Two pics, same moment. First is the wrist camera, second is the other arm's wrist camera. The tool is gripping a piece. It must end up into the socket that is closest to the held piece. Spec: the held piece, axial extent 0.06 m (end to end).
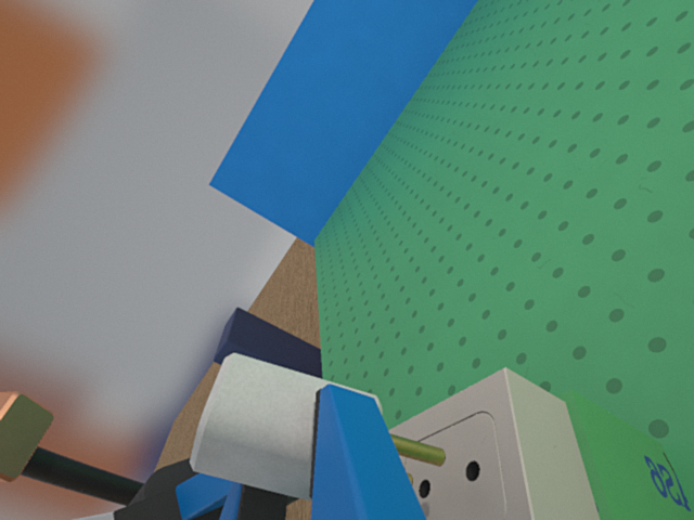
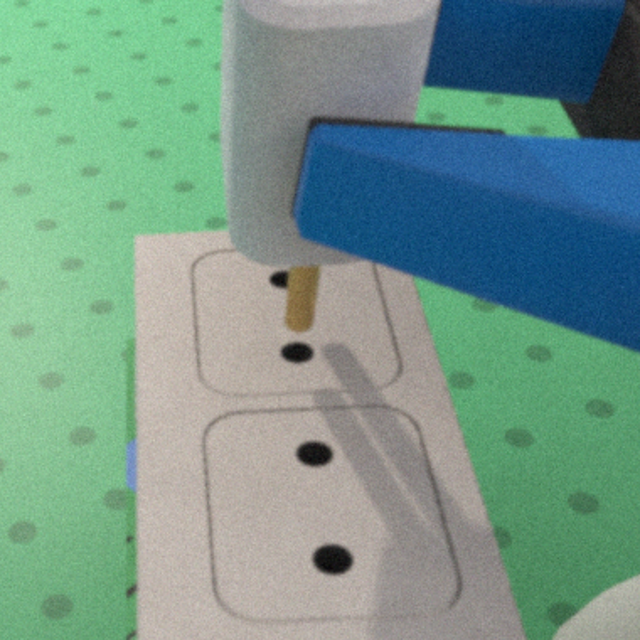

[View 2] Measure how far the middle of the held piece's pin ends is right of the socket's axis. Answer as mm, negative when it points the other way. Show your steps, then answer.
Tip at [292, 274], socket at [290, 314]
Gap along the axis ≈ 7.9 mm
Pushed straight in, it lands at [291, 314]
Its miss has a component of 0.6 px right
Scale that way ≈ 6.35 px/mm
Offset = 0.6 / 6.35 = 0.1 mm
Answer: 0.1

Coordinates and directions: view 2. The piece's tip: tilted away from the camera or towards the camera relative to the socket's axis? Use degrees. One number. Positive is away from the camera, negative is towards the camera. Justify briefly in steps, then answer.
Tip at [292, 274]
30 mm back along its center line: [308, 128]
If it were straight, that would be at [299, 95]
The difference has a component of 26.7 px towards the camera
At about 3.58 px/mm, that's 26.7 / 3.58 = 7.5 mm
Its tail end leans asin(7.5 / 30) = 14° that way, so its tip points away from the camera
Answer: 14

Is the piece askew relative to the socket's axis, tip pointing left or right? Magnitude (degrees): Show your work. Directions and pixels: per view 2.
Tip at [292, 274]
30 mm back along its center line: [308, 128]
If it were straight, that would be at [299, 95]
The difference has a component of 9.7 px right
At about 7.49 px/mm, that's 9.7 / 7.49 = 1.3 mm
Its tail end leans asin(1.3 / 30) = 2° that way, so its tip points left
Answer: 2° left

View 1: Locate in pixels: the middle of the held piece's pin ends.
[425, 470]

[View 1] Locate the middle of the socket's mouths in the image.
[447, 480]

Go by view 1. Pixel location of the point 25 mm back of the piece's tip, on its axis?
[339, 446]

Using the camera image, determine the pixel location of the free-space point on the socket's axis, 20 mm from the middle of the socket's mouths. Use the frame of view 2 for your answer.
[294, 206]

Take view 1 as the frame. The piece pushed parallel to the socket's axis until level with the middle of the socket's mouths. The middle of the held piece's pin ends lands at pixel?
[447, 480]
